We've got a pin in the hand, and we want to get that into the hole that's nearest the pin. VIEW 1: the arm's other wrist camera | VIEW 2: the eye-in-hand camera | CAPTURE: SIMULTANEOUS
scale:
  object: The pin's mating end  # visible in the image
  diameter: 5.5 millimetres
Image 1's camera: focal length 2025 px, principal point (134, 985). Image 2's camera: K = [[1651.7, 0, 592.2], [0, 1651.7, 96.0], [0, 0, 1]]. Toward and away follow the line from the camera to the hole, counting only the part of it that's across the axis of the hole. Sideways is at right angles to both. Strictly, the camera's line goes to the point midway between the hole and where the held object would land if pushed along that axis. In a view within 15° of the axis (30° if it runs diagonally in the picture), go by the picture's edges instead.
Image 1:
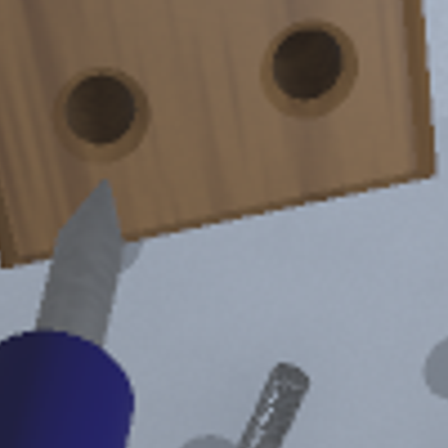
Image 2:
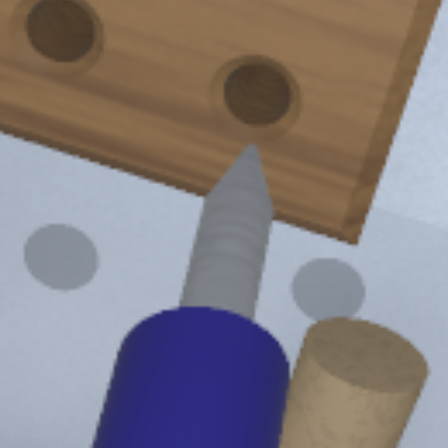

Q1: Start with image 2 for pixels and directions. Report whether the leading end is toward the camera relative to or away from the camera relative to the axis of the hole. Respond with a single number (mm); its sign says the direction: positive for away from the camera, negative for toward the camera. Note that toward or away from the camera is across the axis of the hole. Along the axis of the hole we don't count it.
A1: 0.3
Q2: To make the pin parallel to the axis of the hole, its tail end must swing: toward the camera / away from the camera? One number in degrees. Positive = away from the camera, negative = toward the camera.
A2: -12
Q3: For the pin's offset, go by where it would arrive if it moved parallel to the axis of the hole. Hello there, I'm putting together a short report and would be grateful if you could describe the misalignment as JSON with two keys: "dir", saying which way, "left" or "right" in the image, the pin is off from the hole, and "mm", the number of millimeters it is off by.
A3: {"dir": "right", "mm": 1.6}
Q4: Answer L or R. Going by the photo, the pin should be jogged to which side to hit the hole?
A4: L
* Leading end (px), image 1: (105, 183)
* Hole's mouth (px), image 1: (101, 116)
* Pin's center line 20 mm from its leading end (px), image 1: (67, 344)
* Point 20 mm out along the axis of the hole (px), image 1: (115, 232)
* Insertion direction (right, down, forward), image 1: [-0.07, -0.74, 0.67]
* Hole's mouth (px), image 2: (255, 99)
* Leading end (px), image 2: (251, 147)
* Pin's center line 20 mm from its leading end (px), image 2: (216, 313)
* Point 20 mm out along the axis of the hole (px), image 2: (207, 192)
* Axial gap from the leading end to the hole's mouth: 8.7 mm
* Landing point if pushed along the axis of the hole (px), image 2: (270, 109)
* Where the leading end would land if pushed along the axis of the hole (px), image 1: (99, 135)
